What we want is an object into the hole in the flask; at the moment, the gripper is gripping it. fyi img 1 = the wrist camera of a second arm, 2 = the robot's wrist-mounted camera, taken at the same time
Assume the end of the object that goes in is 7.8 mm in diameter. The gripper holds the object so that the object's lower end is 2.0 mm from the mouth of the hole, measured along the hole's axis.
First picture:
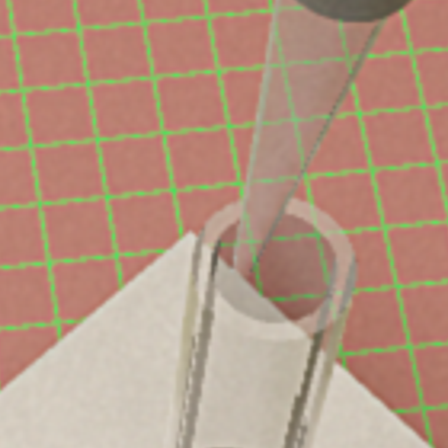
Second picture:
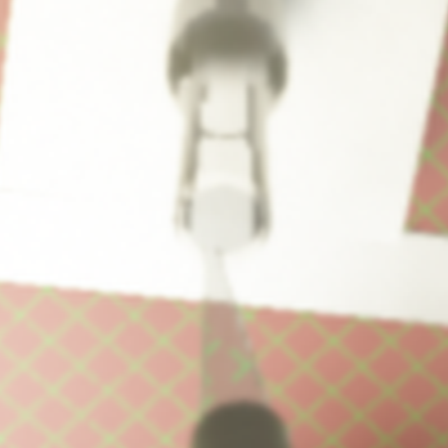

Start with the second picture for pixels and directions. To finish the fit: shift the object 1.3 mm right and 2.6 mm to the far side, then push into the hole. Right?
No. That move goes the wrong way. Tilt the object's rear end 5 degrees left, pivoting on its tip. Move the object 1.3 mm right and 2.6 mm to the near side. Then guide it straight in.
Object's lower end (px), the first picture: (242, 267)
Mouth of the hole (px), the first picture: (274, 266)
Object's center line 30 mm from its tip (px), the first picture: (309, 69)
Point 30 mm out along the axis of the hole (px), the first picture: (318, 46)
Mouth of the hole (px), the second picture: (222, 220)
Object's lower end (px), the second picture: (211, 245)
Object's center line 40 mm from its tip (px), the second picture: (236, 421)
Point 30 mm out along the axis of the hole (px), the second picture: (218, 335)
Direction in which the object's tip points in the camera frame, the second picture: [-0.07, -0.36, 0.93]
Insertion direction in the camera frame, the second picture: [0.01, -0.35, 0.94]
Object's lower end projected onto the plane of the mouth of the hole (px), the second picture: (211, 239)
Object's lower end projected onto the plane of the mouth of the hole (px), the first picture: (240, 279)
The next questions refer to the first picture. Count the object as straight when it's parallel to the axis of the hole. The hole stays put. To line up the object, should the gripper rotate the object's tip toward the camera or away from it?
Rotate the tip 3° toward the camera.
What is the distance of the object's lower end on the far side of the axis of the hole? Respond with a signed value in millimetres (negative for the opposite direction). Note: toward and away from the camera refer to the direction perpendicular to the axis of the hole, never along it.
-1.7
